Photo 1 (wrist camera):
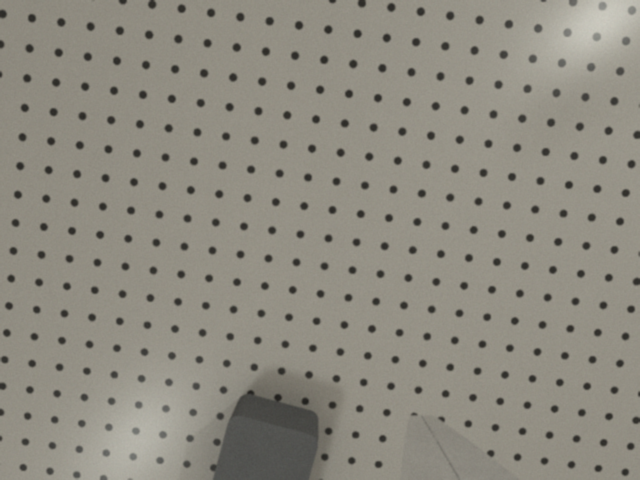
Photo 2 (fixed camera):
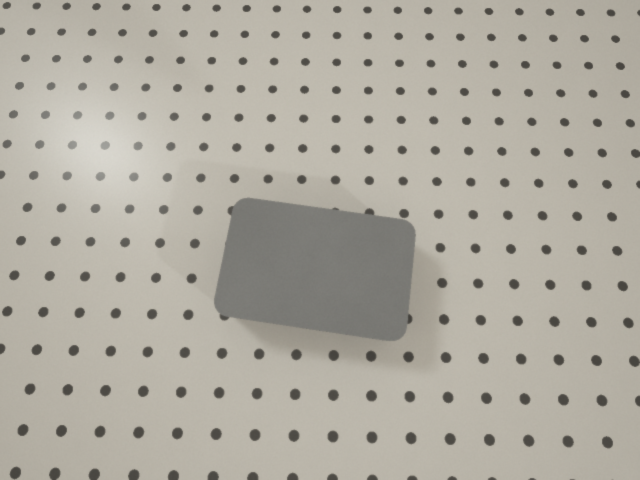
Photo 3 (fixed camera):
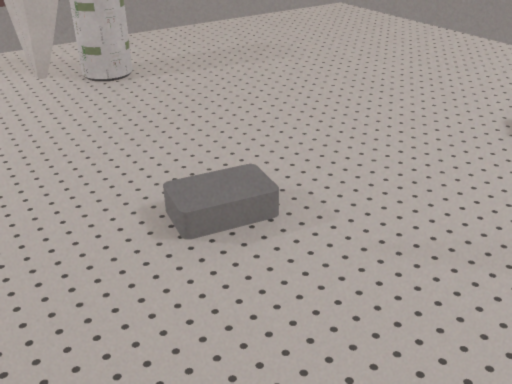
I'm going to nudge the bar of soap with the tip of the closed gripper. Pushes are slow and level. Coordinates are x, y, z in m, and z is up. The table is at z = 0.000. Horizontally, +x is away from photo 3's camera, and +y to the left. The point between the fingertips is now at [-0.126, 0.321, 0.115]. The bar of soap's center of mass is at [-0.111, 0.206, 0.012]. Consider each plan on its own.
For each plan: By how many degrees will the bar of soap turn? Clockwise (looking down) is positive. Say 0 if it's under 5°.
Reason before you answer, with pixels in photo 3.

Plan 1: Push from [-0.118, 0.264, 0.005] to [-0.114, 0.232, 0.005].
Center of mass: [221, 199]
Path: [146, 212] to [188, 209]
The line of the push goes through the center of mass.
That leaves almost no lever to turn it.
Answer: 0

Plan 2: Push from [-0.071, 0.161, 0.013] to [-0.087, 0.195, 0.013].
Center of mass: [221, 199]
Path: [277, 172] to [236, 181]
Looking along the push, its line passes 0.018 m right of the center of mass.
Pushing on the right turns it counterclockwise.
Answer: -14

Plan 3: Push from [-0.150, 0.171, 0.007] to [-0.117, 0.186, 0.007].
Center of mass: [221, 199]
Path: [267, 230] to [247, 207]
Looking along the push, its line passes 0.016 m right of the center of mass.
Pushing on the right turns it counterclockwise.
Answer: -20
